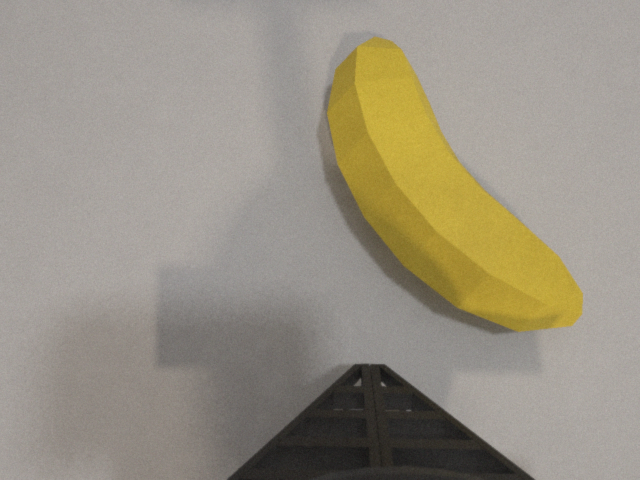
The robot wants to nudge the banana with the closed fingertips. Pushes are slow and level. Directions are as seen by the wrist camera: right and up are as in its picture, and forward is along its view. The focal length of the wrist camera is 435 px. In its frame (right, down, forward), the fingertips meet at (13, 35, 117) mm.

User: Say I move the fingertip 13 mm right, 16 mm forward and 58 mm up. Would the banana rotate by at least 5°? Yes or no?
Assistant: Yes

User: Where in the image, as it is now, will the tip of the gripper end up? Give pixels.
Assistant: (405, 164)

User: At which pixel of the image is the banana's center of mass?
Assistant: (426, 182)
